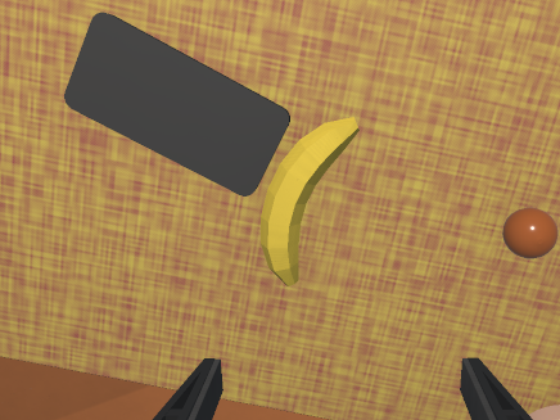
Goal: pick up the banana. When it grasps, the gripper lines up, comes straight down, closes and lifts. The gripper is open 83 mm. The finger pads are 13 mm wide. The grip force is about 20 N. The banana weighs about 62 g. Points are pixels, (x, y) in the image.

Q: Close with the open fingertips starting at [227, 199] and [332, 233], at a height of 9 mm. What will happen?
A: It's held firmly, and lifts cleanly.
